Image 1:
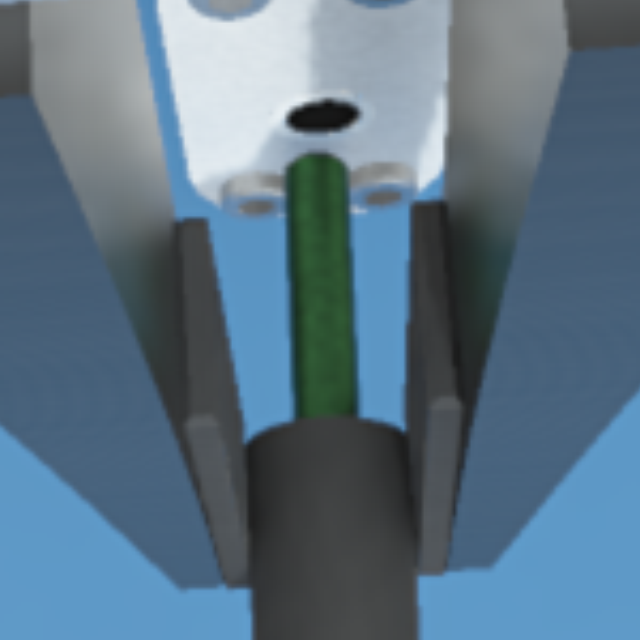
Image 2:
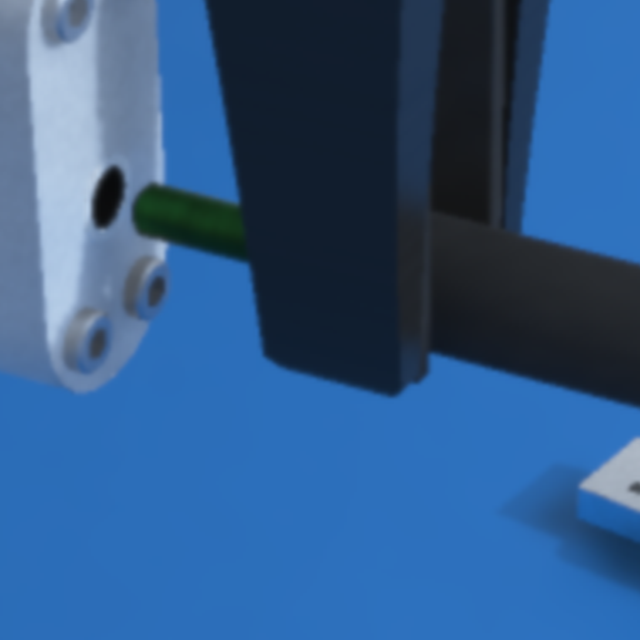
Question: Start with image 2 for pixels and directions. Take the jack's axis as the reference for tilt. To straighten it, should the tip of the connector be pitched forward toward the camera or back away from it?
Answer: The tip should be pitched forward toward the camera.
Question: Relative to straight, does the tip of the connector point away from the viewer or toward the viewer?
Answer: away
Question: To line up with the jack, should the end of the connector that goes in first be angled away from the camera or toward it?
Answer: toward
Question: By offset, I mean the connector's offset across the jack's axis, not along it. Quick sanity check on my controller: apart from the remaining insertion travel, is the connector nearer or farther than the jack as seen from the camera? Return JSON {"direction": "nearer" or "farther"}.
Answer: {"direction": "nearer"}
